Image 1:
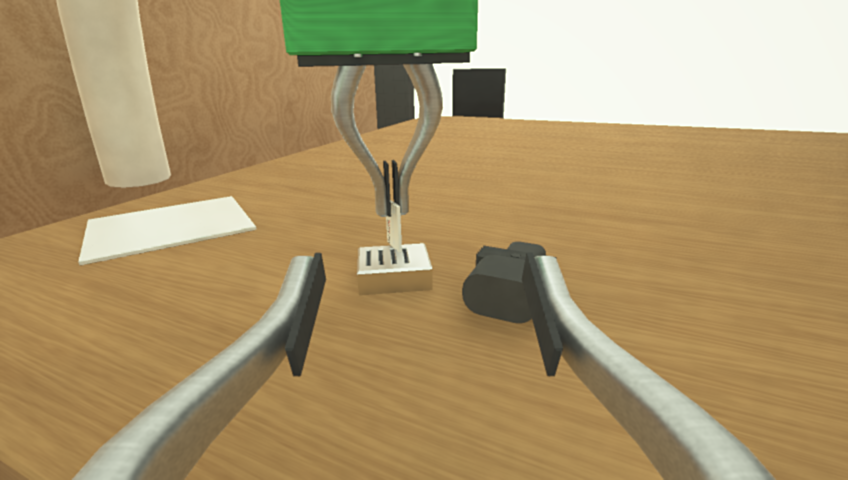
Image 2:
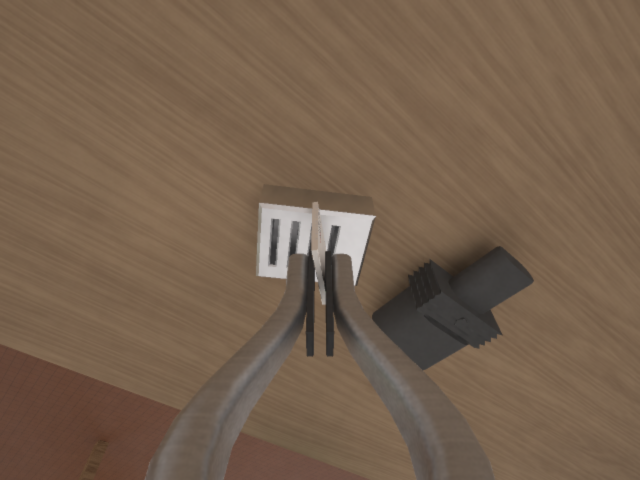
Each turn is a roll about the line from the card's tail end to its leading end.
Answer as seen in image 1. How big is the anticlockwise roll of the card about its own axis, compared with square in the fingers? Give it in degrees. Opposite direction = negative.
9
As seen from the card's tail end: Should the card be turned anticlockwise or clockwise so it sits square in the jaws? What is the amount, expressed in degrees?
9 deg clockwise
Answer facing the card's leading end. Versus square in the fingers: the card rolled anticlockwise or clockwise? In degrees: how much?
9 deg clockwise
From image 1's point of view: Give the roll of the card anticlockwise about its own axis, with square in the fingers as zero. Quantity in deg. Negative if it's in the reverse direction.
9
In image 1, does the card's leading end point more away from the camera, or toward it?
Away
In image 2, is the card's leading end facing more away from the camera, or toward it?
Away
